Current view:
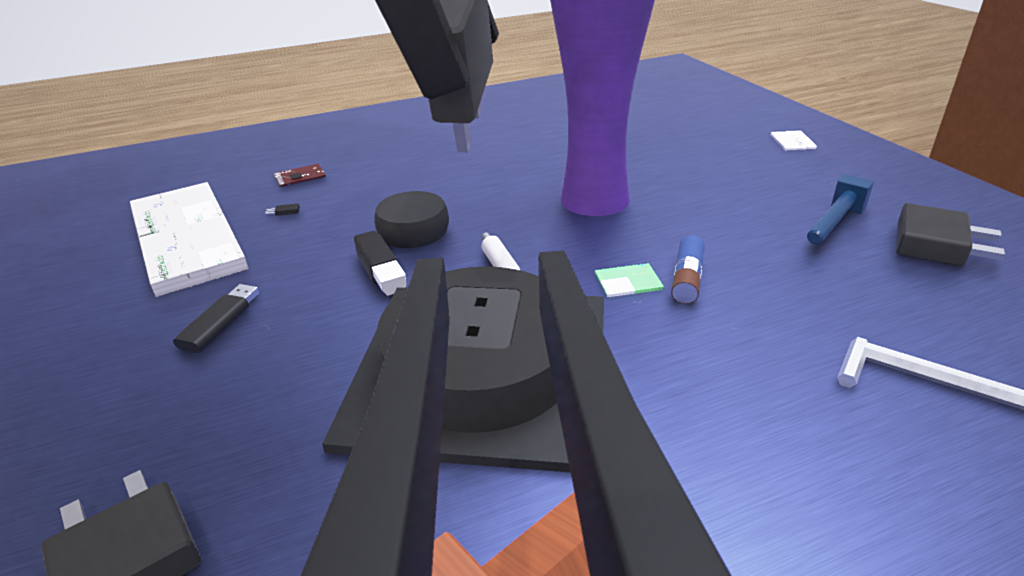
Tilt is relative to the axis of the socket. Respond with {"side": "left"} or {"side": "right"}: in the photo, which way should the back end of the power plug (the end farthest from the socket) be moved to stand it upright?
{"side": "right"}
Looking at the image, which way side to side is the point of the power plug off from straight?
Right
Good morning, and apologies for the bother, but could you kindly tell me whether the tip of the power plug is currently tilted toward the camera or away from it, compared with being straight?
Away
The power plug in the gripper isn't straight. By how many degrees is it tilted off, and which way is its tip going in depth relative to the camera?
13°, tip away from the camera
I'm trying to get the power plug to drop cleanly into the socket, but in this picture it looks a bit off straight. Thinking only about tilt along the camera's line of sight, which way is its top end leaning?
Toward the camera
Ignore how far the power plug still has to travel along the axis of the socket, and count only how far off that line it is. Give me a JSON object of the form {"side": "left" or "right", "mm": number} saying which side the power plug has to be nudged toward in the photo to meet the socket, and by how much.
{"side": "left", "mm": 3}
